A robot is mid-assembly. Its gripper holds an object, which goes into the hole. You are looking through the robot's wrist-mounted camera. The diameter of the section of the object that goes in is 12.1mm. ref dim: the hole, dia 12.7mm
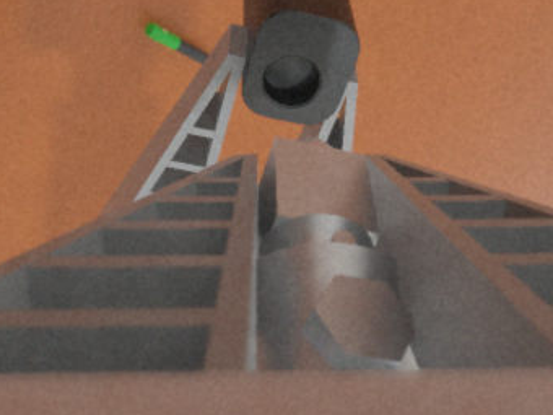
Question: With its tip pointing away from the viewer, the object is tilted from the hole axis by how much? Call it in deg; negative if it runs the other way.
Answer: -1
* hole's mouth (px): (291, 83)
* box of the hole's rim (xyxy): [263, 58, 319, 106]
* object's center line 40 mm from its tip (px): (321, 322)
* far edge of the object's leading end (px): (308, 169)
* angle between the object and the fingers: 26°
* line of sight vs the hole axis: 33°
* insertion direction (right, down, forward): [-0.03, -0.70, 0.72]
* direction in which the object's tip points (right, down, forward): [-0.02, -0.70, 0.71]
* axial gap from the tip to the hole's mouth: 24.7 mm
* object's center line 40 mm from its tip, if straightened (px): (324, 320)
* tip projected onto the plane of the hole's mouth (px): (300, 83)
